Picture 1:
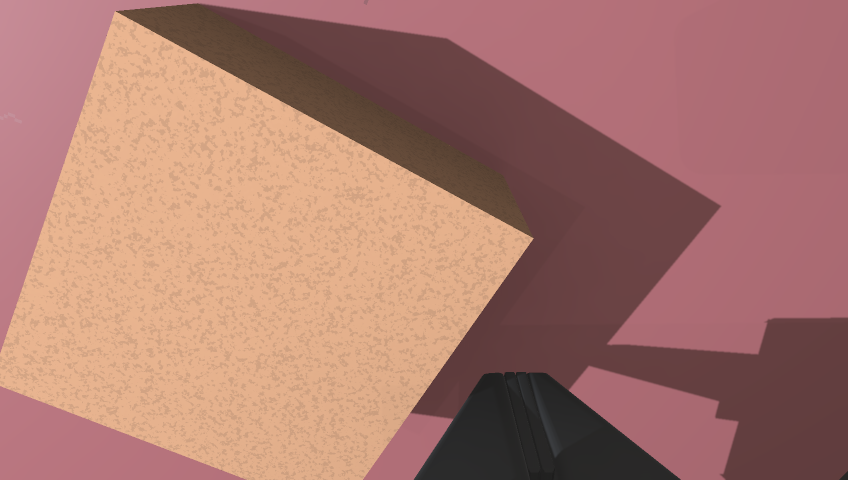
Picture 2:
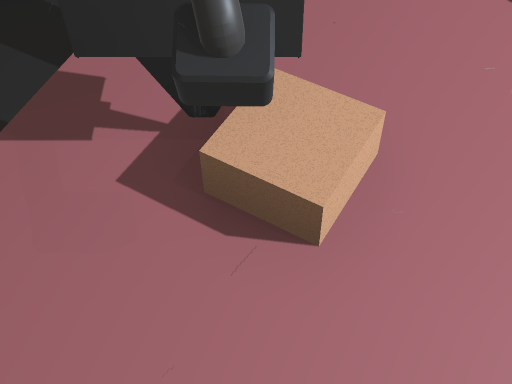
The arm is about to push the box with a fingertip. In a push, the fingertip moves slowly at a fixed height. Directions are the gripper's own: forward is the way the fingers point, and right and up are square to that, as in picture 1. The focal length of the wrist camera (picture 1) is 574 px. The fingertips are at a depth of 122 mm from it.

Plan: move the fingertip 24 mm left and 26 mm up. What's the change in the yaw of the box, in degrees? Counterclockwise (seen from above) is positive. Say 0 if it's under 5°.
10

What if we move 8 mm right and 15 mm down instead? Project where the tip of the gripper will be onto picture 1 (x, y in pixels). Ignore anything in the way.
(547, 432)

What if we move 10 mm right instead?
(560, 379)
